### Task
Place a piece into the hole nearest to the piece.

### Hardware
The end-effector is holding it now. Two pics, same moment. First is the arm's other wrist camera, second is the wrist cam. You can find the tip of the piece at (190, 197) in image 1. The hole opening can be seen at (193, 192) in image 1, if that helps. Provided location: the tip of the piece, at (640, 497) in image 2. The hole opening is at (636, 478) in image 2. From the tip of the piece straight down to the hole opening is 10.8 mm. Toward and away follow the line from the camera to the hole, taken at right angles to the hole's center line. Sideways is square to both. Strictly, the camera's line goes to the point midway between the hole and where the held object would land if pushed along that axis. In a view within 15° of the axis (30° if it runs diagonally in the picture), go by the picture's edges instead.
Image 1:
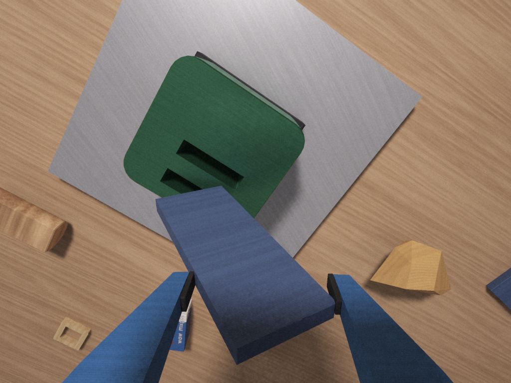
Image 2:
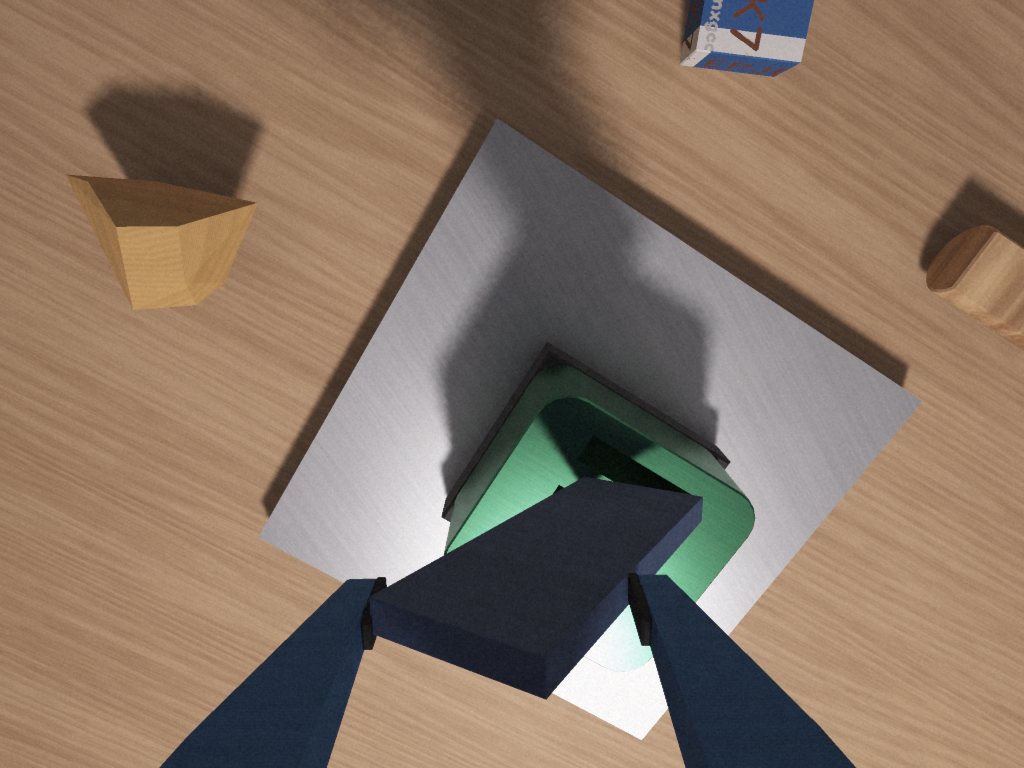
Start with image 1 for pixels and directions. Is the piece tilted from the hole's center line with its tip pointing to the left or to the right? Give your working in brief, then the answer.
Tip at (190, 197)
50 mm back along its center line: (231, 253)
If it were straight, that would be at (159, 246)
The difference has a component of 66.9 px to the right
At about 2.65 px/mm, that's 66.9 / 2.65 = 25.2 mm
Its back end leans asin(25.2 / 50) = 30° that way, so its tip points to the left
Answer: Left

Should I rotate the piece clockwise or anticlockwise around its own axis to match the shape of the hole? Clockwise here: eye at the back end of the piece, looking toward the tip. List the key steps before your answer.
Across its tip, its midline runs from (156, 204) to (221, 191)
Matched to the hole, that would run from (159, 186) to (216, 207)
So it's rolled about 33° anticlockwise
Answer: Clockwise

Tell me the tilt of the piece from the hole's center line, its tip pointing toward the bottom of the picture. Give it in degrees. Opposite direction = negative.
-8

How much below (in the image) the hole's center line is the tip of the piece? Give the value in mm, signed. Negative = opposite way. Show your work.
Tip at (190, 197), hole at (193, 192)
Gap along the axis ≈ 10.8 mm
Pushed straight in, it lands at (194, 190)
Its miss has a component of 1.9 px toward the top of the picture
Scale that way ≈ 1.73 px/mm
Offset = 1.9 / 1.73 = 1.1 mm
Answer: -1.1

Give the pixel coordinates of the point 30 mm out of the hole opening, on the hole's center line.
(179, 214)

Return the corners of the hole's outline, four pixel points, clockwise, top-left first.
(167, 167), (226, 203), (218, 215), (159, 181)

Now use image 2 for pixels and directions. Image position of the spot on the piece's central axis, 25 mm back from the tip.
(606, 523)

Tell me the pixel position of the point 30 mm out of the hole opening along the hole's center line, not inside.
(658, 526)

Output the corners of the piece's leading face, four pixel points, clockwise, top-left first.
(584, 476), (703, 496), (701, 520), (583, 498)

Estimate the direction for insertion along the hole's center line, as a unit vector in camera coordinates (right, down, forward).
[0.00, -0.26, 0.96]

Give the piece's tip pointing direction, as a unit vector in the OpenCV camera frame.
[0.51, -0.11, 0.85]

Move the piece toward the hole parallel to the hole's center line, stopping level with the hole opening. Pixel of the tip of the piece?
(633, 481)
